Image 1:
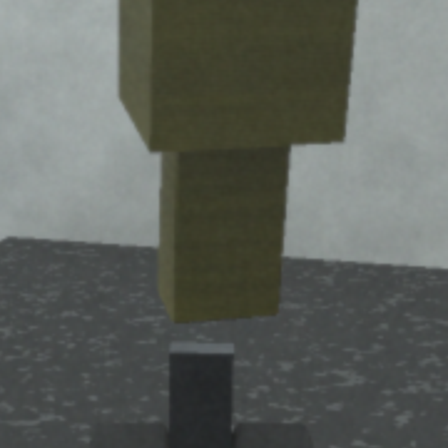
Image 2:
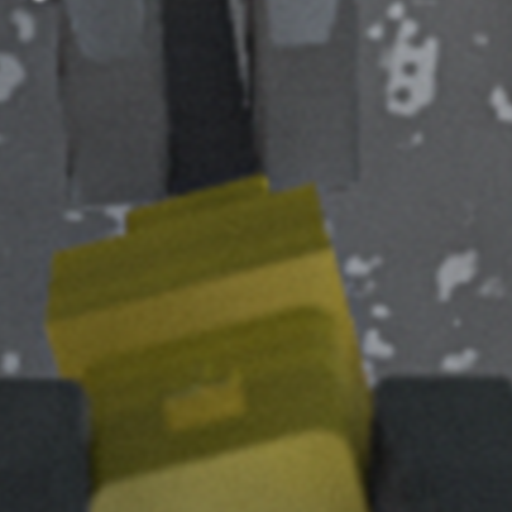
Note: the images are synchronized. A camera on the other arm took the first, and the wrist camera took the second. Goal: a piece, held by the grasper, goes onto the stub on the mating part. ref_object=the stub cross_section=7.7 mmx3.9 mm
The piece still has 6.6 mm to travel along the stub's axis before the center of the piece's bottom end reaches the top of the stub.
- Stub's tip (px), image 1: (201, 347)
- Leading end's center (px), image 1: (217, 303)
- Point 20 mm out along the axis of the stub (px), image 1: (204, 185)
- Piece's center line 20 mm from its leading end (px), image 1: (224, 141)
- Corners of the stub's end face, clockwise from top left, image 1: (171, 342), (233, 343), (233, 353), (169, 352)
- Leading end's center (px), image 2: (206, 239)
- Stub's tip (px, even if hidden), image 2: (222, 237)
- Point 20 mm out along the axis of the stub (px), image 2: (237, 356)
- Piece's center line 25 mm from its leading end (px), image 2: (216, 340)
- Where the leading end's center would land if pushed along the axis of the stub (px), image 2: (202, 203)
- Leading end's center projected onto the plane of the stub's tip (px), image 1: (216, 357)
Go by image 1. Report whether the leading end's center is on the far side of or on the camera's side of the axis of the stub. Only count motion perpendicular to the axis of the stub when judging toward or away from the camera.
Camera's side
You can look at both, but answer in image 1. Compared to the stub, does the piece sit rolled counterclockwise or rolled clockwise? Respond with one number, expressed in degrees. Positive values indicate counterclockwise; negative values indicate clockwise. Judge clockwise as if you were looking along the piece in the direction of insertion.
15.5
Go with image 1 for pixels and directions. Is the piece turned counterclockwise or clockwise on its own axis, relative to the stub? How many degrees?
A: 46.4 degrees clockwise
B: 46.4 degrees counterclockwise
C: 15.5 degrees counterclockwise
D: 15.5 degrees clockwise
C
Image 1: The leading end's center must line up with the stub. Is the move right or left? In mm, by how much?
2 mm left
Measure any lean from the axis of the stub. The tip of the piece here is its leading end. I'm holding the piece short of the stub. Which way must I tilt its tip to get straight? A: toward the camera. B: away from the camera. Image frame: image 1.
A
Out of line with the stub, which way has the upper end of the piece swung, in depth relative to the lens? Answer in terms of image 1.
Toward the lens
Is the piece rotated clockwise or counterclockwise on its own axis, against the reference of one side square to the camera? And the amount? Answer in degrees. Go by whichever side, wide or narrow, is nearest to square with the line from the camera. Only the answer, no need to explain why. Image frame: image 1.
15.2 degrees counterclockwise
